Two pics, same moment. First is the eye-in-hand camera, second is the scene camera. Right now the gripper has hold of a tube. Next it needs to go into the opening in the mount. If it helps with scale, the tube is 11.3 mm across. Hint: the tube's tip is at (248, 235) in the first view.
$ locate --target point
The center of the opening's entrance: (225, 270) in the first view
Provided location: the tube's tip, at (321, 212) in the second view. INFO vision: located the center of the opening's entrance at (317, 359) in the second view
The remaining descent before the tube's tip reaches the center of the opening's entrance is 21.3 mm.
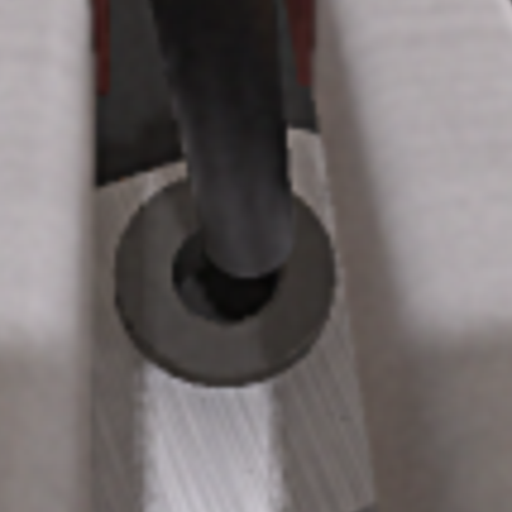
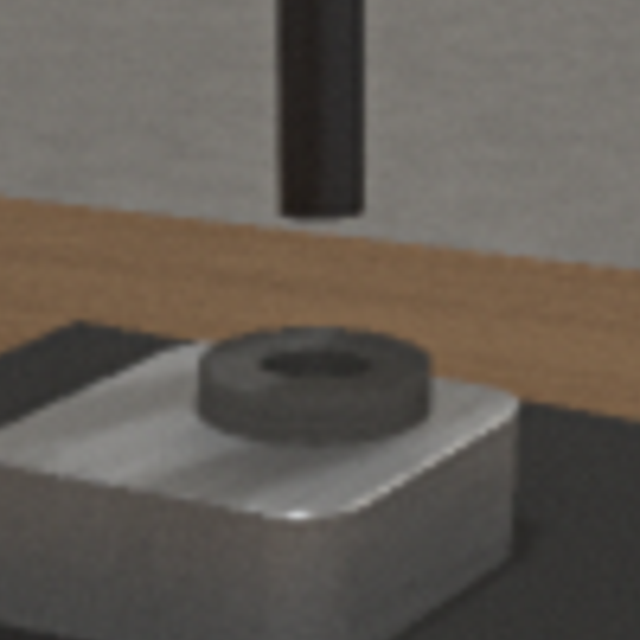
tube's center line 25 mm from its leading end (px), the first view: (237, 158)
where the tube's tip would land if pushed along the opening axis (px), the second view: (313, 367)
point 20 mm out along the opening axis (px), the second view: (324, 214)
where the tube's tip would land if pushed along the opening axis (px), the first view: (242, 287)
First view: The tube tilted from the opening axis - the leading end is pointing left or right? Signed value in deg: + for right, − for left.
+5
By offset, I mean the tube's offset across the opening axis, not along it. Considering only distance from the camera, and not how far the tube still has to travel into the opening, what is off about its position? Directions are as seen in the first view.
It is too close to the camera
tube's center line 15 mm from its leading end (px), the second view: (321, 99)
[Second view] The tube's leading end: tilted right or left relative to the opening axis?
right
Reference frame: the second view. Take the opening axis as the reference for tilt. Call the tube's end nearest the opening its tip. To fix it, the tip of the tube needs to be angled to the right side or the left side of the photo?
It needs to be angled to the left side.
